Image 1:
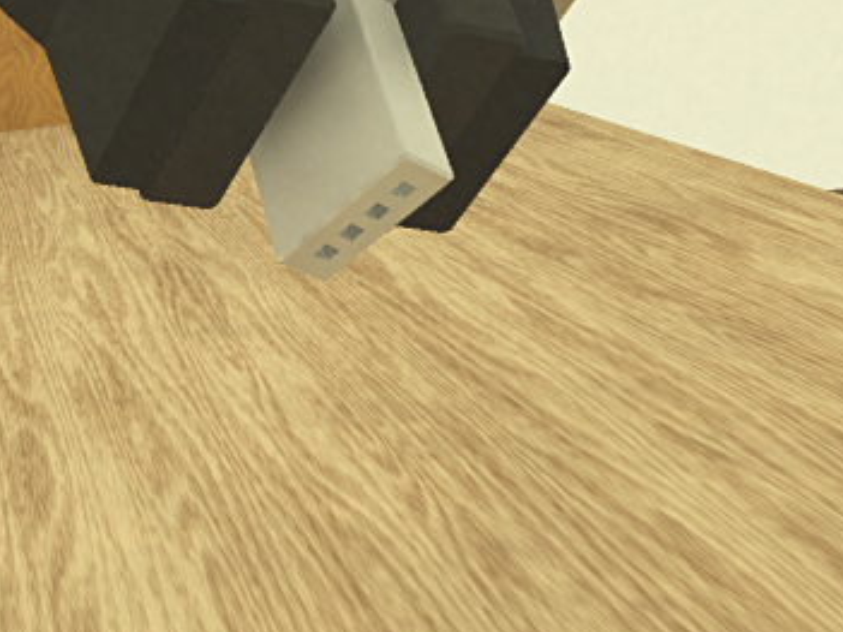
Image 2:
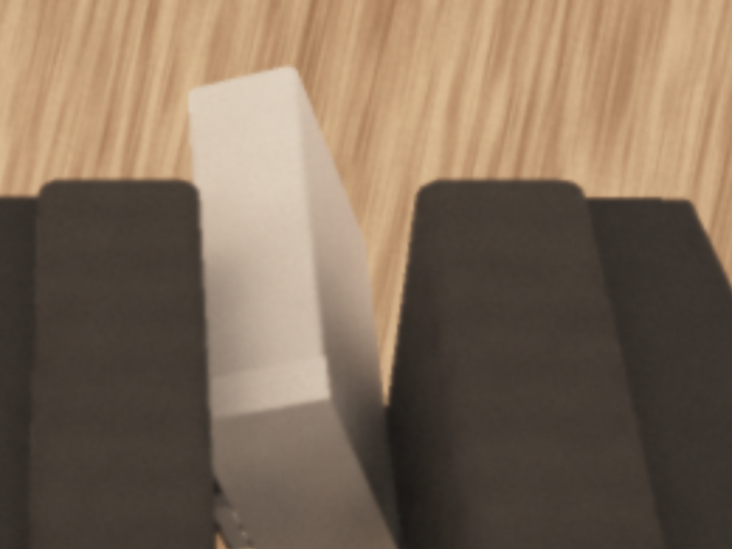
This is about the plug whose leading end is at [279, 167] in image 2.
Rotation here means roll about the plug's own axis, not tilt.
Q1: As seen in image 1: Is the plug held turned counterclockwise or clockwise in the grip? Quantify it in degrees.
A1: 19 degrees clockwise
